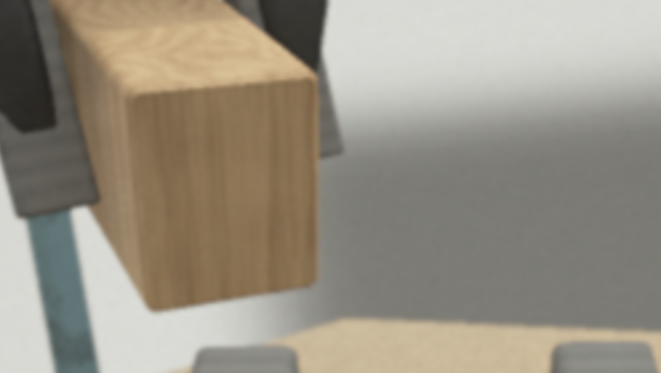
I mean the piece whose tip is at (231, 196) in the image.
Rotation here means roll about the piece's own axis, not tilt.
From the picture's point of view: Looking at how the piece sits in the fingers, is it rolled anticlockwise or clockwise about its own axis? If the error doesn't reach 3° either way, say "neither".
Clockwise
